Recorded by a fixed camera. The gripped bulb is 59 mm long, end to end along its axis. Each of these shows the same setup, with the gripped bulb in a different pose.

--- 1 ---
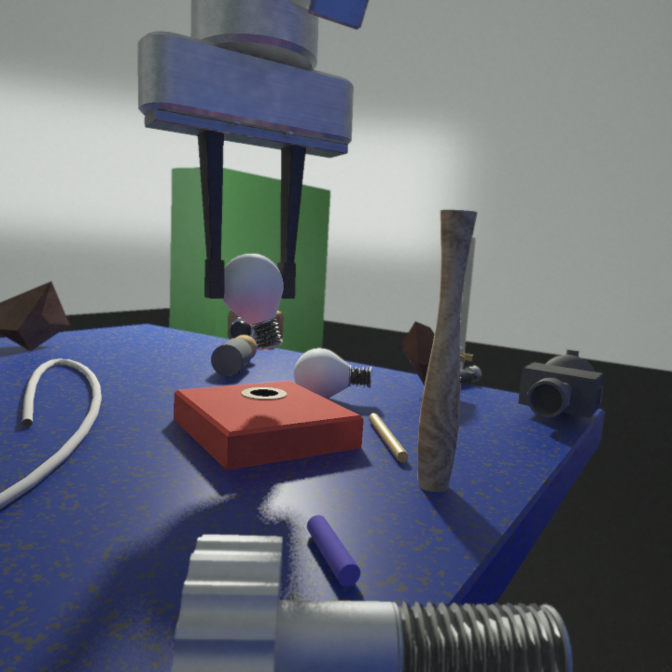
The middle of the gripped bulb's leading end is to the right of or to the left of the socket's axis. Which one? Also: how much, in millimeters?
right, 2.8 mm
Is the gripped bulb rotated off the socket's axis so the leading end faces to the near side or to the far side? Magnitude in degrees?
near side, 4 degrees
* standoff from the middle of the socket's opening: 30.9 mm

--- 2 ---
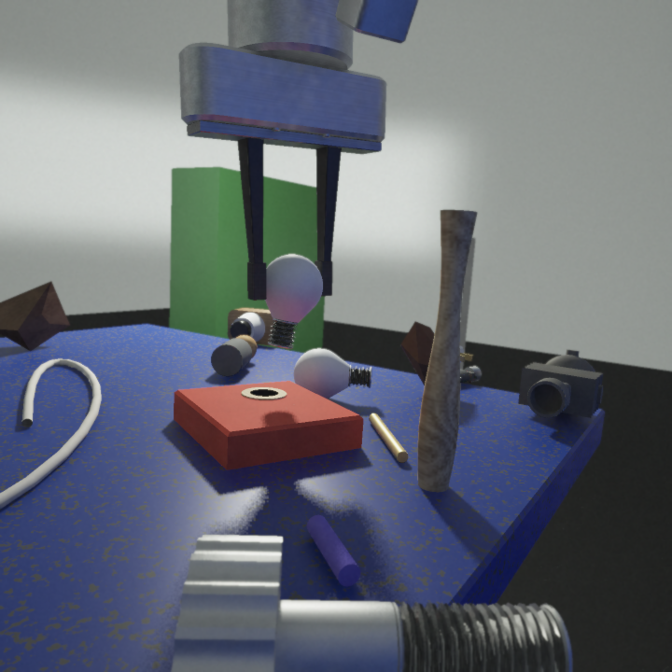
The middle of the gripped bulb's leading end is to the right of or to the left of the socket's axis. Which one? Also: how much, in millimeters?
right, 8.9 mm
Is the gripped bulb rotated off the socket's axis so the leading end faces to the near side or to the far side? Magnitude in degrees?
near side, 5 degrees
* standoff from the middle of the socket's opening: 30.1 mm
